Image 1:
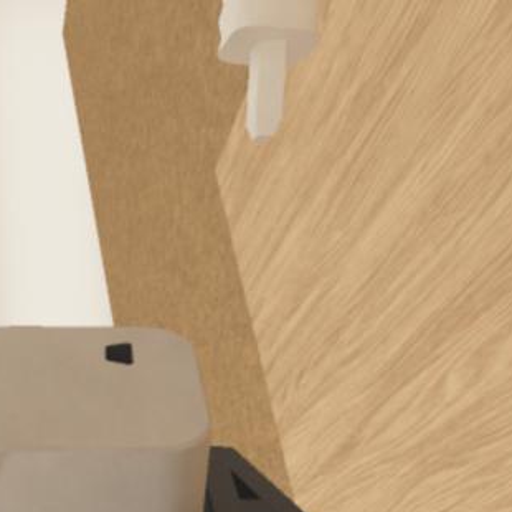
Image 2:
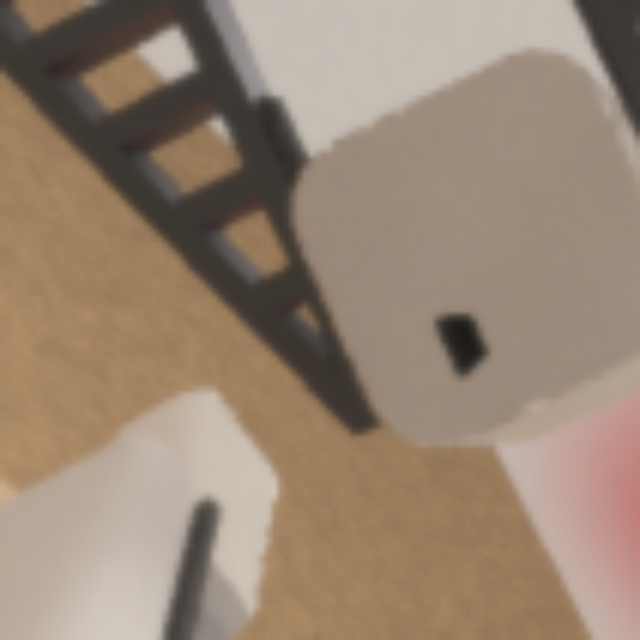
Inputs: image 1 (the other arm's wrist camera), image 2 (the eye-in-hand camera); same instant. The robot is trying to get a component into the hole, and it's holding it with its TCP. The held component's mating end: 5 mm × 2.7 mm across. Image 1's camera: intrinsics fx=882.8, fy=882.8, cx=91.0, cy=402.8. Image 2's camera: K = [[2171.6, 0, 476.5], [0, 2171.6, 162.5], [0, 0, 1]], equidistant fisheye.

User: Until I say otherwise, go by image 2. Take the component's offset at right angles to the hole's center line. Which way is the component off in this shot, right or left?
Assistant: It's off to the left.

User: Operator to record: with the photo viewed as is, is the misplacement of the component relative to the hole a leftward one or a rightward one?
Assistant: Leftward

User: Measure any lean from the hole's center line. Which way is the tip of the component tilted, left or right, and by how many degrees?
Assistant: Left, 10 degrees

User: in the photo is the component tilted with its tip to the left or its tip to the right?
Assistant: left

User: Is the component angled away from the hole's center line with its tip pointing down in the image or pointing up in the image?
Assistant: up

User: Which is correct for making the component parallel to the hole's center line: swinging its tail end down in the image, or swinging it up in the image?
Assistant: up

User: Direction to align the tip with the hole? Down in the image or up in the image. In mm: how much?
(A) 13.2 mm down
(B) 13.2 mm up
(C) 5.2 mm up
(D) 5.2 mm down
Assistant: C

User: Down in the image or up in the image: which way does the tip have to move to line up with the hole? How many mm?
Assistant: up, 5.2 mm
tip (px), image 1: (262, 138)
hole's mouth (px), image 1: (118, 353)
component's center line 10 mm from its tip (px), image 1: (267, 40)
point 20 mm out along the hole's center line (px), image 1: (125, 185)
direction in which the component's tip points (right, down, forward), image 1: [-0.05, 1.00, 0.02]
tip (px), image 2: (211, 403)
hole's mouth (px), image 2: (463, 341)
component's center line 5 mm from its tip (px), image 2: (202, 437)
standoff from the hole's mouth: 25.3 mm
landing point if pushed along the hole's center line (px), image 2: (311, 406)
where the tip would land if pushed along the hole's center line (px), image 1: (236, 356)

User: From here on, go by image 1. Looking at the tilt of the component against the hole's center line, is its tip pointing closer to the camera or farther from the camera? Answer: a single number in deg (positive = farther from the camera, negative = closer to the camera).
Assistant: -30

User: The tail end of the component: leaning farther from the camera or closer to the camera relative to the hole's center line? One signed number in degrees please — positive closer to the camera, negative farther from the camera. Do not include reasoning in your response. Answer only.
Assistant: -30
